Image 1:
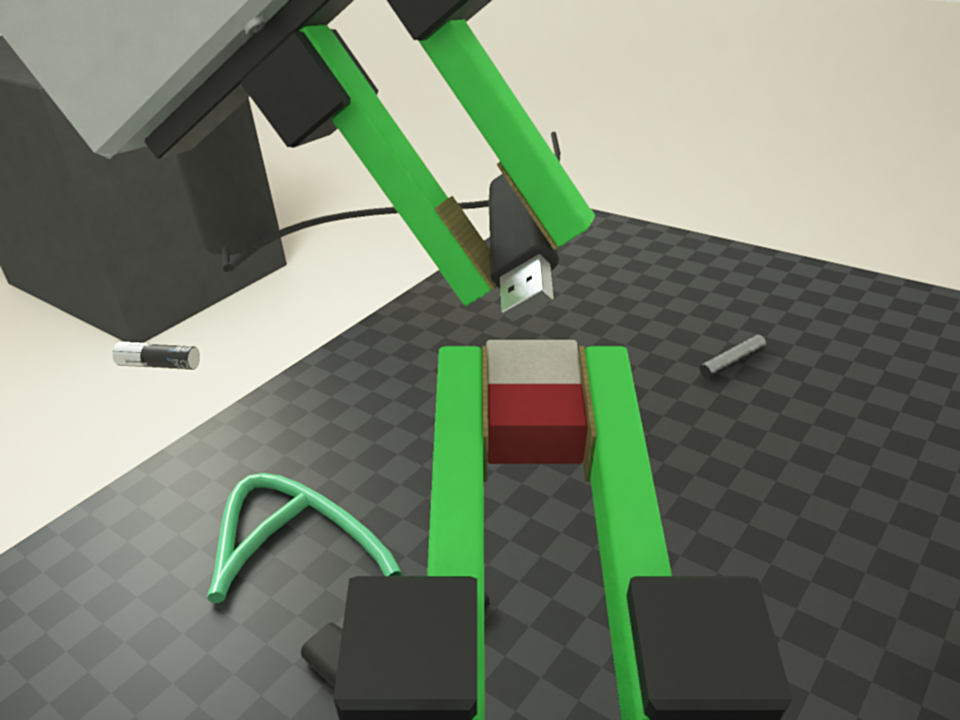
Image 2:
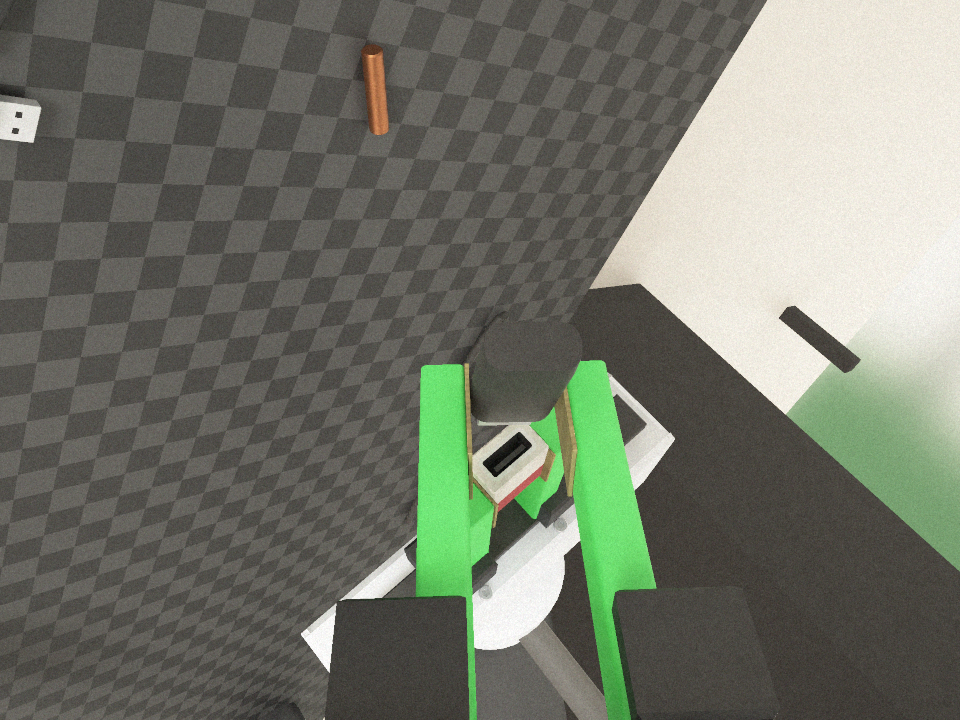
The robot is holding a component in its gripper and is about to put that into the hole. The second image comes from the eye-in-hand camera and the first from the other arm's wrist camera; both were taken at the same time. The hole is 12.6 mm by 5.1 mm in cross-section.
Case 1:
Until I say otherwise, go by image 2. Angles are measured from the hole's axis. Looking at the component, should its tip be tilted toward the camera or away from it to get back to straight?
toward
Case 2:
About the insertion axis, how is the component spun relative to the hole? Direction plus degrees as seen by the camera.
CW 39°
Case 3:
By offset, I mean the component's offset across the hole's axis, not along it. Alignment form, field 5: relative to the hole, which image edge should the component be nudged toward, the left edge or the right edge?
Right edge
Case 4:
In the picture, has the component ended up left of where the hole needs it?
Yes
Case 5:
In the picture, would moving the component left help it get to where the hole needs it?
No
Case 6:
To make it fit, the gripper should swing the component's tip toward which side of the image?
Right
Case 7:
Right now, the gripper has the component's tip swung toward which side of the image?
Left
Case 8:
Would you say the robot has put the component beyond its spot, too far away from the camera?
Yes
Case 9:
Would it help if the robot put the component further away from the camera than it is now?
No
